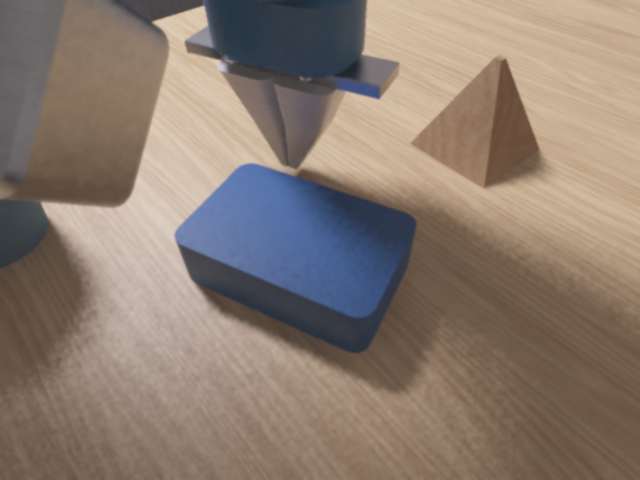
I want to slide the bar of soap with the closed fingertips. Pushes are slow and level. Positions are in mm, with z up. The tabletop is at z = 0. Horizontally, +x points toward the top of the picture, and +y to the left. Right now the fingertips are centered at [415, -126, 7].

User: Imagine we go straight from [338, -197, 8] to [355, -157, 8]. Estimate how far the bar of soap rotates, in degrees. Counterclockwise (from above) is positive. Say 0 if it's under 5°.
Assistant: 9
